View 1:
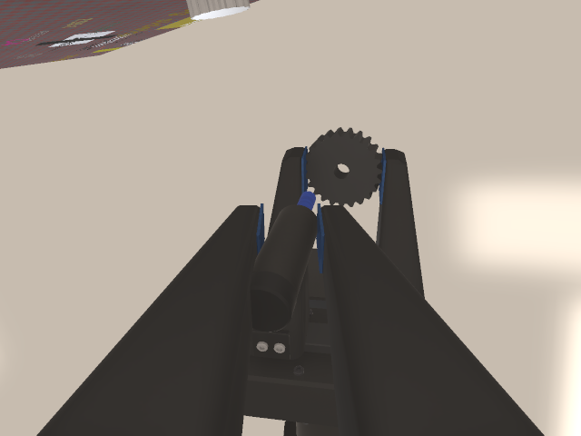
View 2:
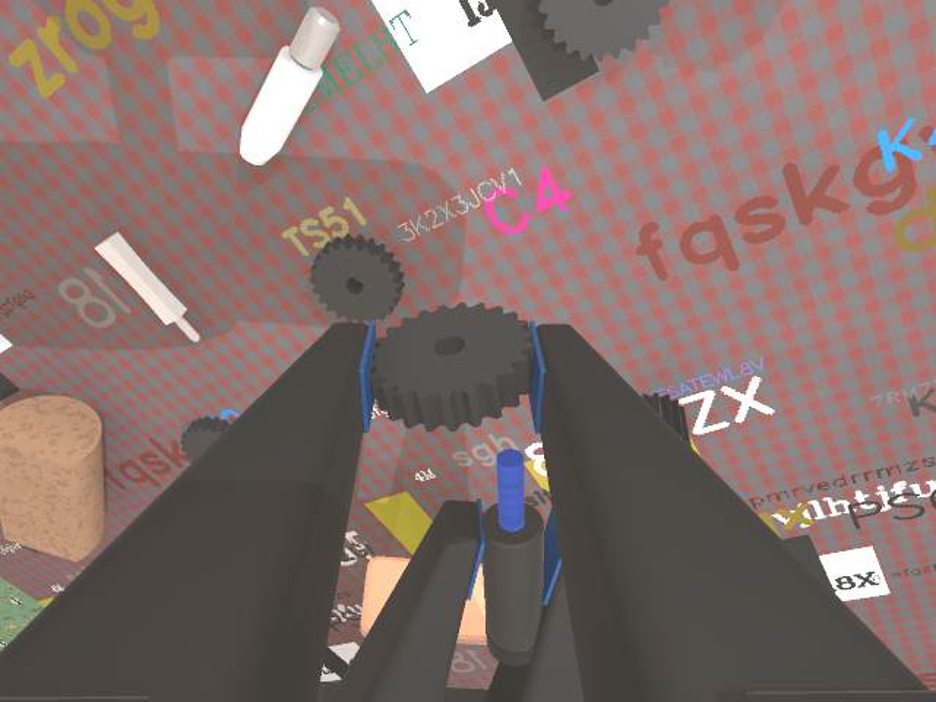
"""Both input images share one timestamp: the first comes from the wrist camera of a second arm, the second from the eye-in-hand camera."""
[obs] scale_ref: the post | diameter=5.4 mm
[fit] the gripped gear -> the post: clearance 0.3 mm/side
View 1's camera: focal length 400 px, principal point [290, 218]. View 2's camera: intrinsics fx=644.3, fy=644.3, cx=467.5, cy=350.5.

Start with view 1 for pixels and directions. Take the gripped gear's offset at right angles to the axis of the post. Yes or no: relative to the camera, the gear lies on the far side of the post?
No
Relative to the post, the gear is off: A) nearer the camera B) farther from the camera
A
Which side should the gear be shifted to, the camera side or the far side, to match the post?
The far side, 5.9 mm.
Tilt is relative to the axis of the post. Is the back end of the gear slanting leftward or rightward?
It slants rightward.
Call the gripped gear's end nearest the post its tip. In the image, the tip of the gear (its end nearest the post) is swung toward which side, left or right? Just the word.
left
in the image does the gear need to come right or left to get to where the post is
left
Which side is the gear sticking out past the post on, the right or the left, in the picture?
right
